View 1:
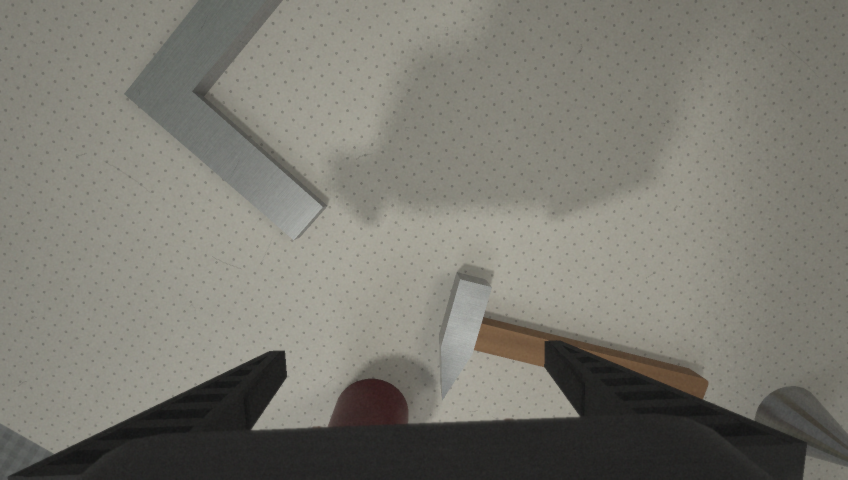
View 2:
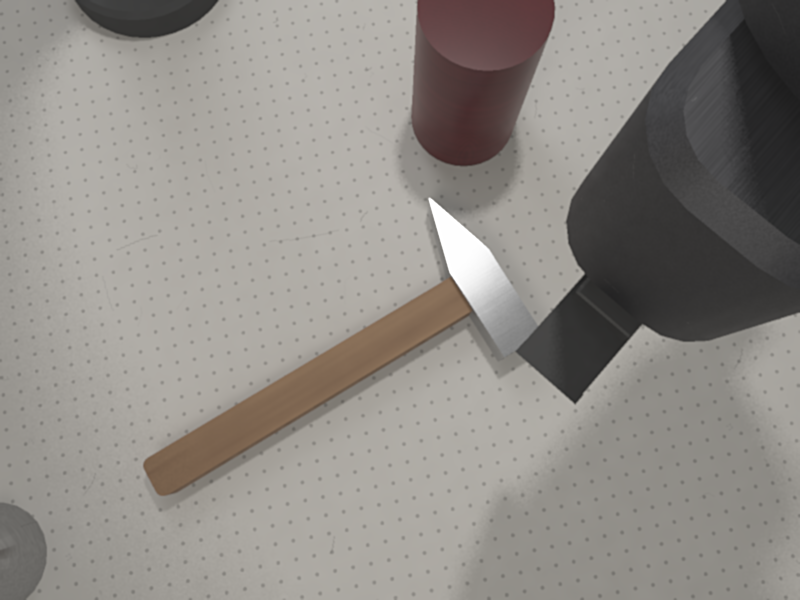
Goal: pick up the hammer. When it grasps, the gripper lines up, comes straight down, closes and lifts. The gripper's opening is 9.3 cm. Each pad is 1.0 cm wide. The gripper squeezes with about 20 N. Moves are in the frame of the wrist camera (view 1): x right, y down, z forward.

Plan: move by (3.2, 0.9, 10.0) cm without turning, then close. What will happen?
The fingers miss it, and close on air.
